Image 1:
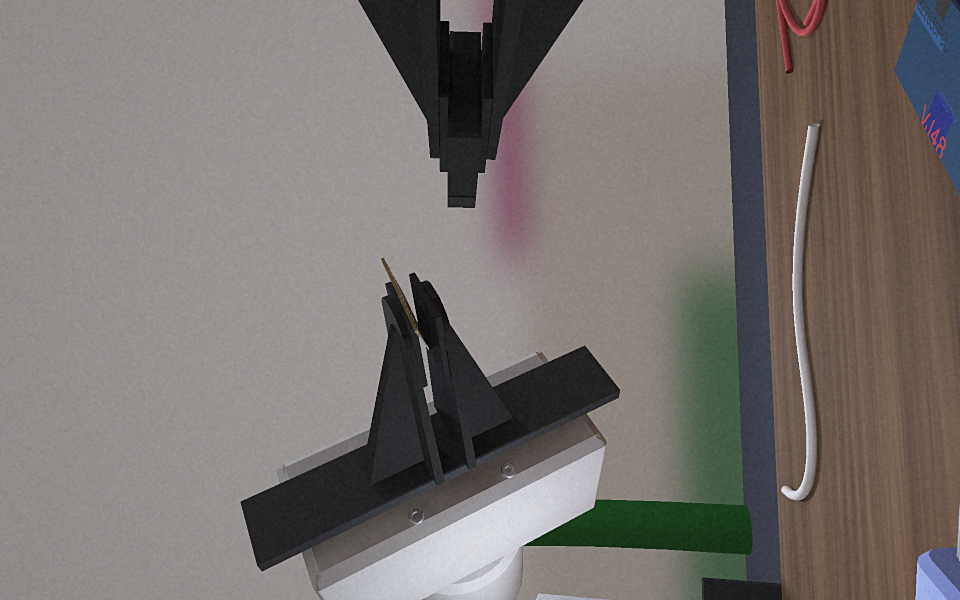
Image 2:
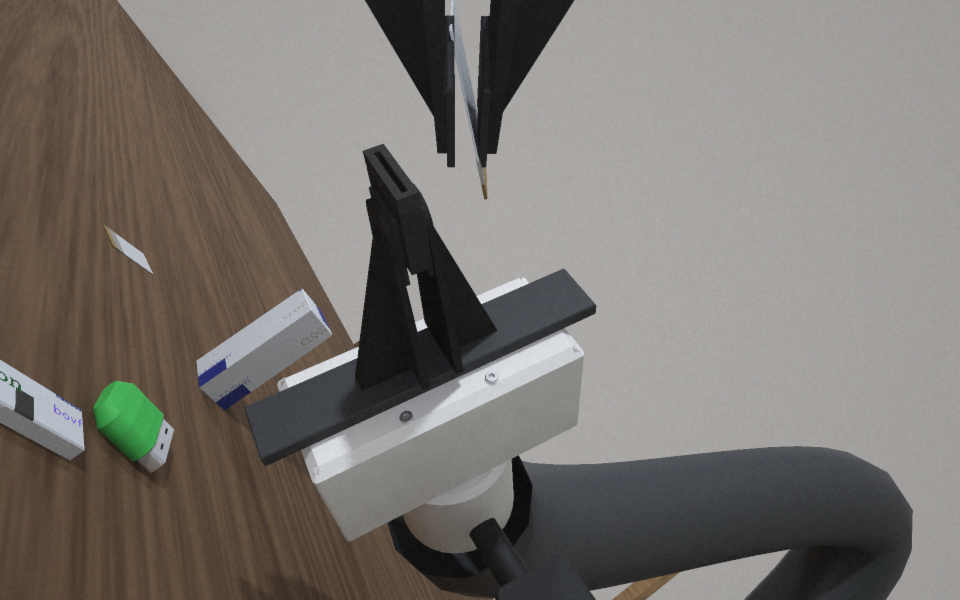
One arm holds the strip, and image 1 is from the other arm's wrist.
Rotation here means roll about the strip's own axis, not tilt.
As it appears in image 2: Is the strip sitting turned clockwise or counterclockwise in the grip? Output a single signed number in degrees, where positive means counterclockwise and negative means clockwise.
-1
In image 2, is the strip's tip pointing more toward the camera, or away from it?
Away
